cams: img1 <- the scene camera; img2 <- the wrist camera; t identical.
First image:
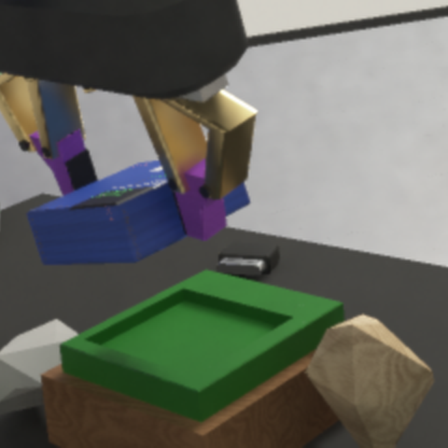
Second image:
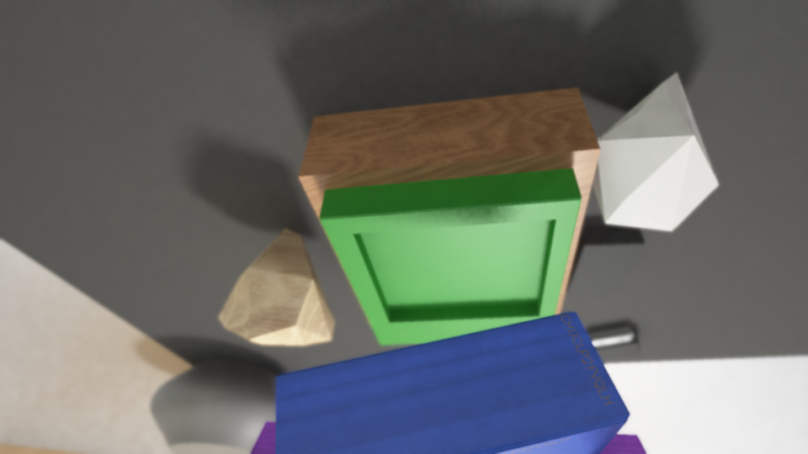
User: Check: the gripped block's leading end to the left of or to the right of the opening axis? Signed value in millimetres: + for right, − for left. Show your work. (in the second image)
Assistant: Leading end at (433,398), opening at (457,280)
Gap along the axis ≈ 45.6 mm
Pushed straight in, it lands at (432,241)
Its miss has a component of 24.2 px left
Scale that way ≈ 3.19 px/mm
Offset = 24.2 / 3.19 = 7.6 mm
Answer: -7.6

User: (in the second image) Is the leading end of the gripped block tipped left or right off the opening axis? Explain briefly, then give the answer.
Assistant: Leading end at (433,398)
10 mm back along its center line: (444,443)
If it were straight, that would be at (433,445)
The difference has a component of 10.7 px right
At about 4.63 px/mm, that's 10.7 / 4.63 = 2.3 mm
Its rear end leans asin(2.3 / 10) = 13° that way, so its leading end points left
Answer: left

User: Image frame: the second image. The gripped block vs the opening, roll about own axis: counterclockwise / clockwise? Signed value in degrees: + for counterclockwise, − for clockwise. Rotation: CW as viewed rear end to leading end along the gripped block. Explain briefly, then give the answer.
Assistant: Across its leading end, its midline runs from (315,425) to (545,373)
Matched to the opening, that would run from (318,428) to (546,368)
So it's rolled about 5° clockwise
Answer: -5

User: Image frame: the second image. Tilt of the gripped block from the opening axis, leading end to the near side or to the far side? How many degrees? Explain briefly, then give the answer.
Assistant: Leading end at (433,398)
10 mm back along its center line: (444,443)
If it were straight, that would be at (433,445)
The difference has a component of 0.7 px to the near side
At about 1.1 px/mm, that's 0.7 / 1.1 = 0.6 mm
Its rear end leans asin(0.6 / 10) = 3° that way, so its leading end points to the far side
Answer: far side, 3 deg

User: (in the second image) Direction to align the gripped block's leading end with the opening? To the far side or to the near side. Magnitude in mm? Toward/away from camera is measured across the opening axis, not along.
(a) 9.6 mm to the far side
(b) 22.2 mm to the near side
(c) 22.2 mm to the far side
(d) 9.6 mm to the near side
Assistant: c

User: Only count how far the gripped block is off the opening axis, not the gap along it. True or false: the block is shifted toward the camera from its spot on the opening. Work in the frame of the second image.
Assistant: True
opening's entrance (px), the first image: (188,328)
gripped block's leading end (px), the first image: (146,235)
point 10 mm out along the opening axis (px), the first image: (186,303)
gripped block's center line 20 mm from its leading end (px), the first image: (129,183)
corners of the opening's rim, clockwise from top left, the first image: (83,339), (183,288), (294,317), (195,376)
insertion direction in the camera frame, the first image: [0.12, 0.98, 0.13]
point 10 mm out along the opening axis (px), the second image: (459,307)
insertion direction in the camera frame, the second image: [0.03, -0.78, 0.62]
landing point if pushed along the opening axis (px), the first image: (160,354)

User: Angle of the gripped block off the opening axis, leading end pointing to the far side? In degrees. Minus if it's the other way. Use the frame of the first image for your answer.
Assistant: -8

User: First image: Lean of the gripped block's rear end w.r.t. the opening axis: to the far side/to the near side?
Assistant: far side
